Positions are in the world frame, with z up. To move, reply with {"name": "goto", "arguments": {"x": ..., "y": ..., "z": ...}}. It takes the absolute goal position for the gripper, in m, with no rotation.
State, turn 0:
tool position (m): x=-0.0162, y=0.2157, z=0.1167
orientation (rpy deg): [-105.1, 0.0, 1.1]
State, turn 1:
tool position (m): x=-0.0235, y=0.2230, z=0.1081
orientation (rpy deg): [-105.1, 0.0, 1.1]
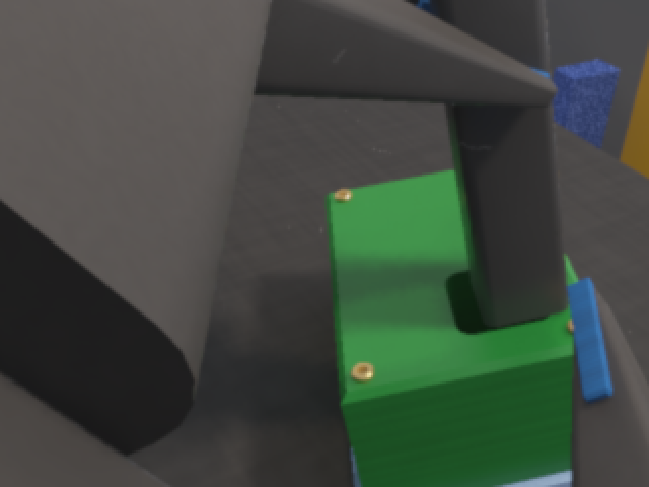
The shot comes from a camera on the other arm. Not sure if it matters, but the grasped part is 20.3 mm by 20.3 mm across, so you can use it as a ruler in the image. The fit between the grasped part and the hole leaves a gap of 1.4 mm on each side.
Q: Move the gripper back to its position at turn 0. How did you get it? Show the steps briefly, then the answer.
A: Now at x=-0.0235, y=0.2230, z=0.1081
Move by x=0.0073, y=-0.0073, z=0.0086
x: -0.0235 + 0.0073 = -0.0162
y: 0.2230 - 0.0073 = 0.2157
z: 0.1081 + 0.0086 = 0.1167
Final answer: {"name": "goto", "arguments": {"x": -0.0162, "y": 0.2157, "z": 0.1167}}
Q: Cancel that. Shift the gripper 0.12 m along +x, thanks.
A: {"name": "goto", "arguments": {"x": 0.0965, "y": 0.2230, "z": 0.1081}}
